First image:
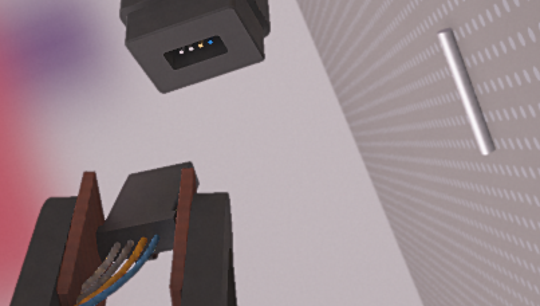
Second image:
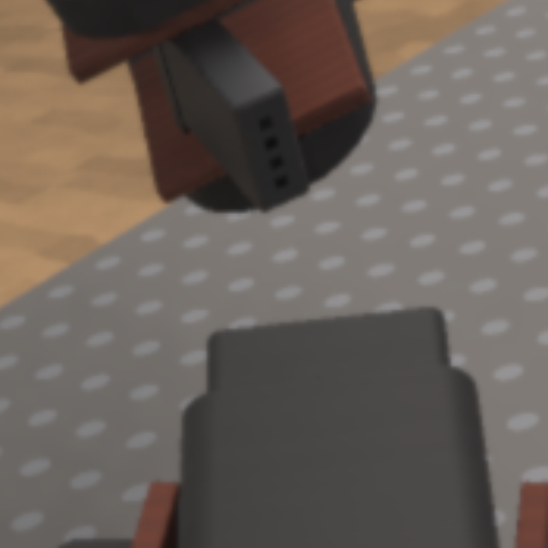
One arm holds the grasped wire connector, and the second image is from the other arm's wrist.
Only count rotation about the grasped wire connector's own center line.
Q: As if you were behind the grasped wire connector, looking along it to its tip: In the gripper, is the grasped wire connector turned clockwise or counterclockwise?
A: Counterclockwise
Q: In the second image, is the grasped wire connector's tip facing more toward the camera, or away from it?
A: Toward
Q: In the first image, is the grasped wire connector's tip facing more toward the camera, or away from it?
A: Away
